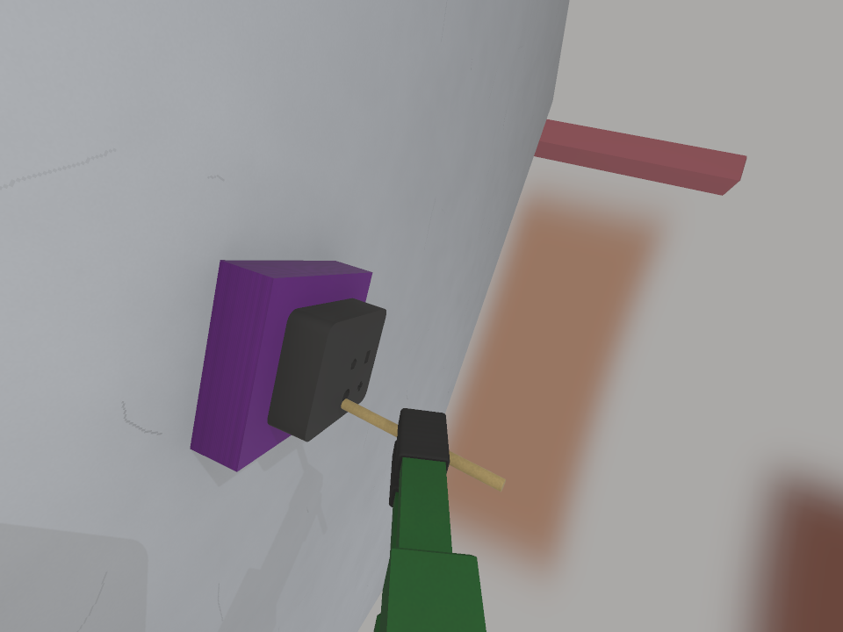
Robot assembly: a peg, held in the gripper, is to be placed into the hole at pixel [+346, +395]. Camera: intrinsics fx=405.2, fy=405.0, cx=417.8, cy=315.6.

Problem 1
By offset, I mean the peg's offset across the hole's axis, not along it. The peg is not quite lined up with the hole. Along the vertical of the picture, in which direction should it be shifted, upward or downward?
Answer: Upward
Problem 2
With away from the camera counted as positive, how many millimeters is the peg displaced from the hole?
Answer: -3 mm
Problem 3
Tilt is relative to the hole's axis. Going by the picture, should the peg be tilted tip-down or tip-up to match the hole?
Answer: tip-down
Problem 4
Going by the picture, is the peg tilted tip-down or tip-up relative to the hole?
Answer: tip-up
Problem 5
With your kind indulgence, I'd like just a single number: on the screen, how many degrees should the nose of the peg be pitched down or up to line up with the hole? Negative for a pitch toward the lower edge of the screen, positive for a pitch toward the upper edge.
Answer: -4°
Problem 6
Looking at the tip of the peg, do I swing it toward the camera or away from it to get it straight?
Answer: Toward
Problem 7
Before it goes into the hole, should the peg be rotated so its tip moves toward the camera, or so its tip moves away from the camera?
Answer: It should be rotated so its tip moves toward the camera.
